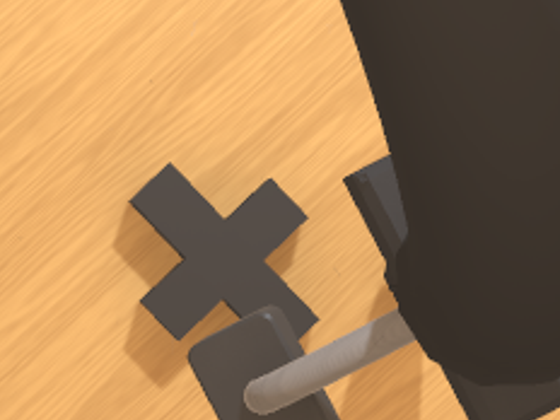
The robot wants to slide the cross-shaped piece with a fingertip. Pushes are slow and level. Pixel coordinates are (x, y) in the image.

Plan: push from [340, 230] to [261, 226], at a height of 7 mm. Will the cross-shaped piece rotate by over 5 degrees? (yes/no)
yes
